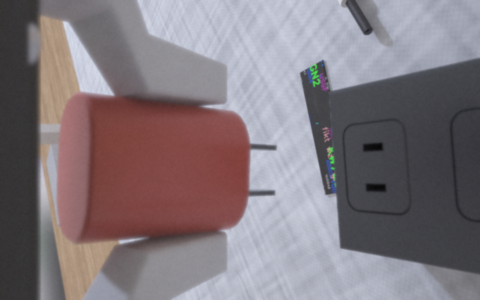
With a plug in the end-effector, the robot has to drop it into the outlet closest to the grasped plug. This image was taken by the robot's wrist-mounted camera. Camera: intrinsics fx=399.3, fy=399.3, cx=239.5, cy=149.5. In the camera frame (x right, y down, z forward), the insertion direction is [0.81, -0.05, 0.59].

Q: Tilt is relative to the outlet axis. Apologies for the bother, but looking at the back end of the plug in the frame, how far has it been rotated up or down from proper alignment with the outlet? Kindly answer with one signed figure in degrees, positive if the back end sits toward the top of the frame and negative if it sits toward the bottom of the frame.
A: +5°
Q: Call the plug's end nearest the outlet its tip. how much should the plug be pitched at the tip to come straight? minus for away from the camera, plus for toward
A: +2°
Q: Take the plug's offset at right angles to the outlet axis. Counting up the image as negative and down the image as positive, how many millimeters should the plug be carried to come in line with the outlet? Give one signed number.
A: +2.6 mm
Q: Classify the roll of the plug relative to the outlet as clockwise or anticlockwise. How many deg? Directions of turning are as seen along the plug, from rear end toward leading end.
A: 3° clockwise
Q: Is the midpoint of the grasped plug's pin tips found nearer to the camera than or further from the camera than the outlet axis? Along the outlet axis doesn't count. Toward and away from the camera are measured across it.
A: Further
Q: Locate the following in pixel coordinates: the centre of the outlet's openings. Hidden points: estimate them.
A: [374, 167]
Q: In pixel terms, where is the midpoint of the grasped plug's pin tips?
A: [269, 169]
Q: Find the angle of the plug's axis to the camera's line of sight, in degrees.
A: 48
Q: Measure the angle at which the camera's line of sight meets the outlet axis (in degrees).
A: 36
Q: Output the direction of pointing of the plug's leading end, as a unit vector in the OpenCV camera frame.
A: [0.79, 0.04, 0.61]
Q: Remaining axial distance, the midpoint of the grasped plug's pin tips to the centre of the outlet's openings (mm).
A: 32.4 mm
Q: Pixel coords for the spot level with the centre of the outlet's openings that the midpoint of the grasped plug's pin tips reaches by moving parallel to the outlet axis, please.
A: [342, 162]
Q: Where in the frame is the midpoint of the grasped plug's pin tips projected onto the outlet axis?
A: [299, 176]
